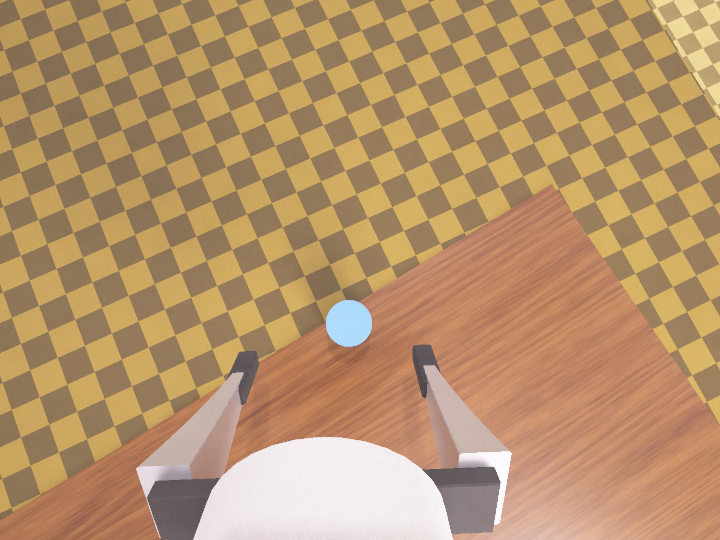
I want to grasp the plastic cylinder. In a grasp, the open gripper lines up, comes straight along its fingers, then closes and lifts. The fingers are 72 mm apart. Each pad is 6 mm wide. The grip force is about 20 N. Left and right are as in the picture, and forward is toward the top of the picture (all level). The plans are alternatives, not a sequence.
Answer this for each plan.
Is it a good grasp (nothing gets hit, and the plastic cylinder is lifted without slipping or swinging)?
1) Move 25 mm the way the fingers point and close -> Yes.
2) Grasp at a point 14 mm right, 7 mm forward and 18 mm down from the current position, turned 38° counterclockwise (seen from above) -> No.
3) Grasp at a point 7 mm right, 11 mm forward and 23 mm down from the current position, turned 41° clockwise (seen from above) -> Yes.
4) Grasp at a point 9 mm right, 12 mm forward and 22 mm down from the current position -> Yes.
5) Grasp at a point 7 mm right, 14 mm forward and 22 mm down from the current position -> Yes.
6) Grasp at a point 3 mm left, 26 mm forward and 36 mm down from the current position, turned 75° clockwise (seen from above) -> No.
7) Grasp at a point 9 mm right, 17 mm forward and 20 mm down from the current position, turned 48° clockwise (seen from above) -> Yes.
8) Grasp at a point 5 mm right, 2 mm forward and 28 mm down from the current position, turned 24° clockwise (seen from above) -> No.
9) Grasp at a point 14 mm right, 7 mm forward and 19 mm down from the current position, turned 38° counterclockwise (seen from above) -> No.
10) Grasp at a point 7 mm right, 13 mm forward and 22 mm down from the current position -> Yes.
